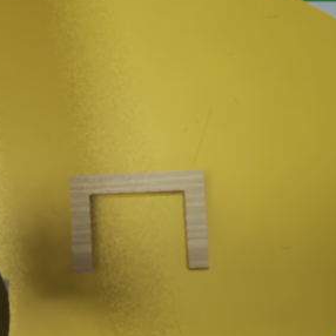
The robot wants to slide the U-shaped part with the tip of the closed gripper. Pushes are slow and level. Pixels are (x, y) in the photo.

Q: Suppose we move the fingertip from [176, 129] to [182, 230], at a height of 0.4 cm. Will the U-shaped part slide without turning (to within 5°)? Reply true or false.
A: false
